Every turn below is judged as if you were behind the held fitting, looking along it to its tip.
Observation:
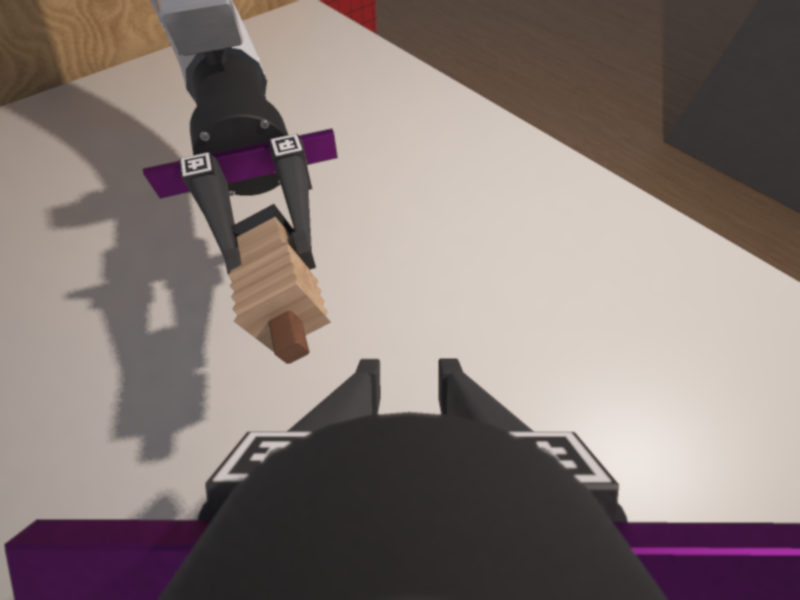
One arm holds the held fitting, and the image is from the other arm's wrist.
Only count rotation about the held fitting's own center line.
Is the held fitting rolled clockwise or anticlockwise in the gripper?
clockwise
